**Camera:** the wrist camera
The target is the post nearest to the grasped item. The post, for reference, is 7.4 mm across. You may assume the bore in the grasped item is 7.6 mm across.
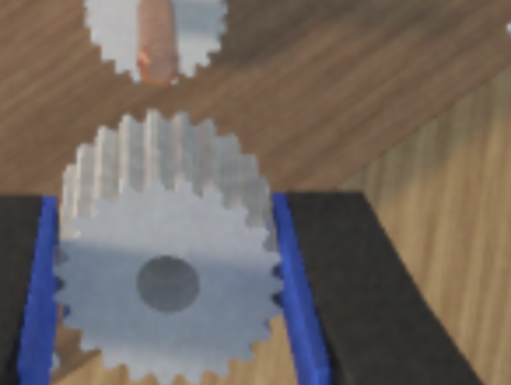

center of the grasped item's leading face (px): (165, 206)
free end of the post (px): (158, 68)
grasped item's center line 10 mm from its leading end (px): (167, 273)
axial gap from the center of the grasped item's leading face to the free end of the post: 34 mm
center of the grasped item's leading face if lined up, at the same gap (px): (165, 195)
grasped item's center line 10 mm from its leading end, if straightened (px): (167, 259)
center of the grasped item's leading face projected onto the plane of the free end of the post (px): (158, 76)
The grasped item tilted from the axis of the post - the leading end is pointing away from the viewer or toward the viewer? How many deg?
10.1° toward
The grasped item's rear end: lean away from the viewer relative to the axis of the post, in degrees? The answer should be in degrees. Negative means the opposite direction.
10.1
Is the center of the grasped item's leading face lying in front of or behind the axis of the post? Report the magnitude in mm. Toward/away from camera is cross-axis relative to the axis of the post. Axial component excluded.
1 mm behind
